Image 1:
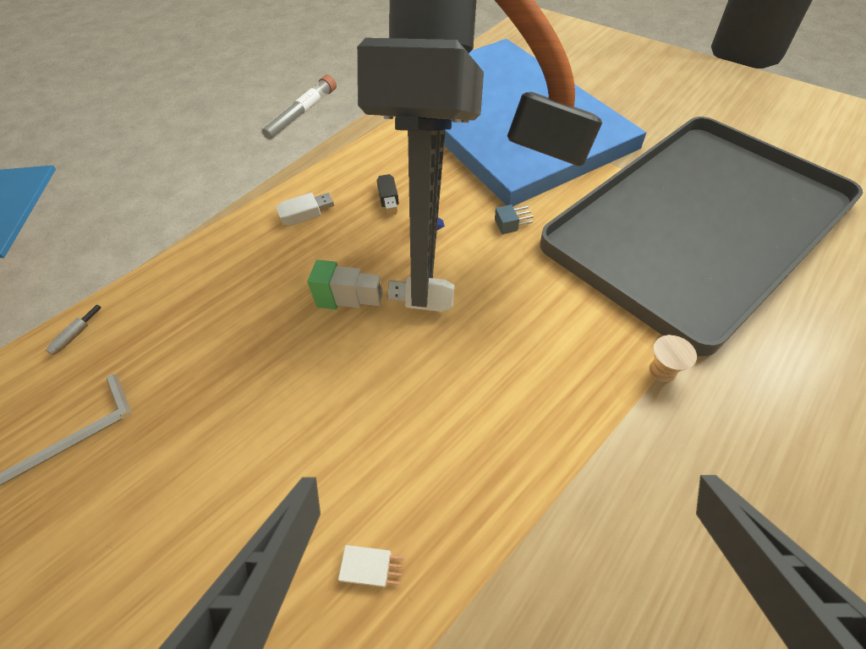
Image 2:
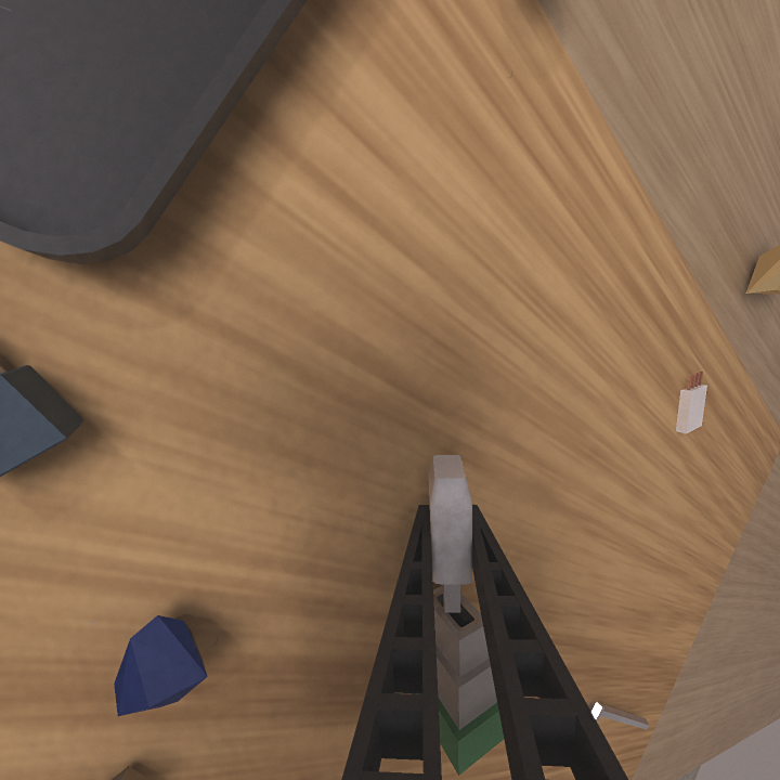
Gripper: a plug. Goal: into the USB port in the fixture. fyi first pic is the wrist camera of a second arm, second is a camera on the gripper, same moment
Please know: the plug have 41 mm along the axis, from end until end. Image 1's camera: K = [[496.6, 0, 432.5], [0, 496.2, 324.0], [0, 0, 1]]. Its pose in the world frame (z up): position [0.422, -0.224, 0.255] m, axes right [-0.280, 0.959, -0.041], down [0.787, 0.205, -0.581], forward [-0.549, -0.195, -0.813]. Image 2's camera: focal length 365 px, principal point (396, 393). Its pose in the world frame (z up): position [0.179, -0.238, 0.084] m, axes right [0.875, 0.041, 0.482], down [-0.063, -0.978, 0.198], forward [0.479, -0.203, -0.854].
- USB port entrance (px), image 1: (379, 290)
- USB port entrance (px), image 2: (454, 608)
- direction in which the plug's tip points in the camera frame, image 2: [0.05, 0.97, 0.25]
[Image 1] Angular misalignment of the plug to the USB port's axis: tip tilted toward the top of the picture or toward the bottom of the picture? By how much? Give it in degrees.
0 deg
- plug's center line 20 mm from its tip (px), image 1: (419, 293)
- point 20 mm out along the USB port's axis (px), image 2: (453, 550)
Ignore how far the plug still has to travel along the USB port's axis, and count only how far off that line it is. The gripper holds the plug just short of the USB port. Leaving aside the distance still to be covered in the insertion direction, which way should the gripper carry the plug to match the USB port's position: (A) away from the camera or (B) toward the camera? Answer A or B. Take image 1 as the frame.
B
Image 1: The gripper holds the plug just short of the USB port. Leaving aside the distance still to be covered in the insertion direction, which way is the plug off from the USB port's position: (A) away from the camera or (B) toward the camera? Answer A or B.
A
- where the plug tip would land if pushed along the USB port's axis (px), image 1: (380, 288)
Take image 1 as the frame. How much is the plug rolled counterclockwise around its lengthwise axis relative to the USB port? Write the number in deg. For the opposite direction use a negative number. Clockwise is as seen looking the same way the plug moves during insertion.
-32
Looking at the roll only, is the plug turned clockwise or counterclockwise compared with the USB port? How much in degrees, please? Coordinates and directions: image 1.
32 deg clockwise
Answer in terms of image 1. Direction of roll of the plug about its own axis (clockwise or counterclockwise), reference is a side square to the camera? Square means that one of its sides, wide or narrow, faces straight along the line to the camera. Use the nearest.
counterclockwise
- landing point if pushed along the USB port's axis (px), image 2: (451, 611)
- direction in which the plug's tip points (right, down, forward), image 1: [-0.98, -0.12, 0.13]
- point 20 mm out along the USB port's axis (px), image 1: (410, 294)
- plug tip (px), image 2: (450, 595)
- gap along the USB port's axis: 6 mm
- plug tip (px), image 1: (388, 289)
